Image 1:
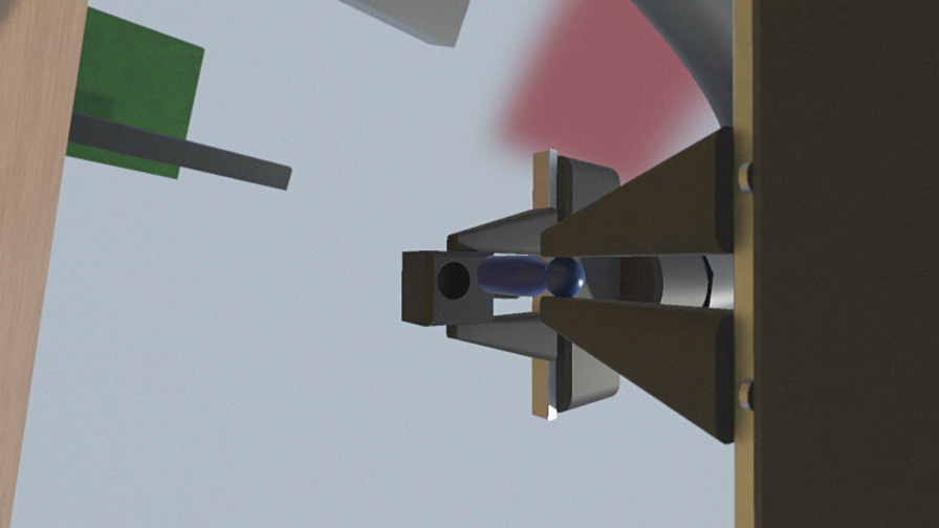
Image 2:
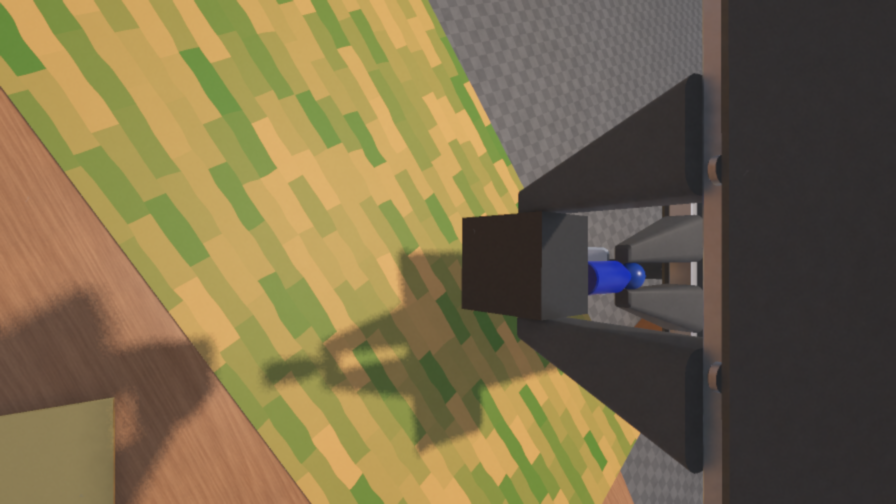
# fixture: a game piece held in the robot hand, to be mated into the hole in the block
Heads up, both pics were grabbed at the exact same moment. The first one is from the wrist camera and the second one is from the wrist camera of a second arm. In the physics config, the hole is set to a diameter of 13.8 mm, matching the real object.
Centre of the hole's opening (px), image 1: x=454, y=280
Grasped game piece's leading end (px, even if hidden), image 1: x=492, y=274
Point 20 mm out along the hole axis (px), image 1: x=484, y=282
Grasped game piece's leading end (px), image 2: x=582, y=278
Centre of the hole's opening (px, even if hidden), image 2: x=538, y=272
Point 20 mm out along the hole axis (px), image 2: x=575, y=270
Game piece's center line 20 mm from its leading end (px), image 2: x=612, y=276
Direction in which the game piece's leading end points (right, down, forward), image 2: [-0.75, -0.02, -0.66]
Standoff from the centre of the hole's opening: 24.3 mm
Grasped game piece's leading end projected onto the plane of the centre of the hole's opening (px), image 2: x=538, y=280
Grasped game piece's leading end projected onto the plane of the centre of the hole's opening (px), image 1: x=454, y=273
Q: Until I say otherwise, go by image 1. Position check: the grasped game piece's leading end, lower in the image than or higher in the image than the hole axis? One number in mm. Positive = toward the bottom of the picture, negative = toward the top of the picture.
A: -2.7
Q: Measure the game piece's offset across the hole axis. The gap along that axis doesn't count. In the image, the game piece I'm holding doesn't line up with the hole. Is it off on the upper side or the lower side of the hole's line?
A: upper
